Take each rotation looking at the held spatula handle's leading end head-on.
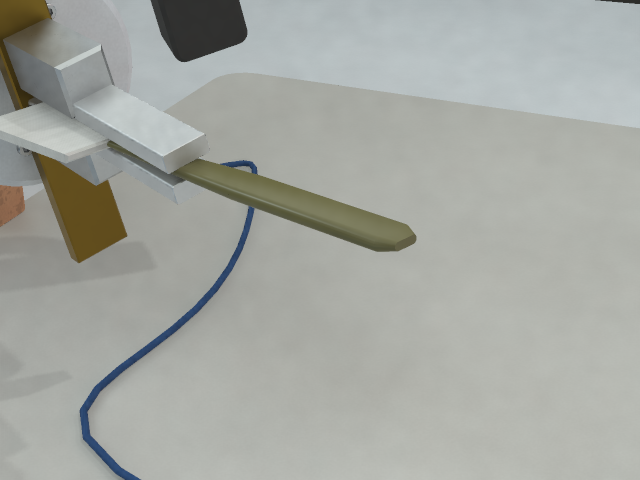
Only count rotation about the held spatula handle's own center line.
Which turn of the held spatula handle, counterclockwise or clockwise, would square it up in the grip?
counterclockwise
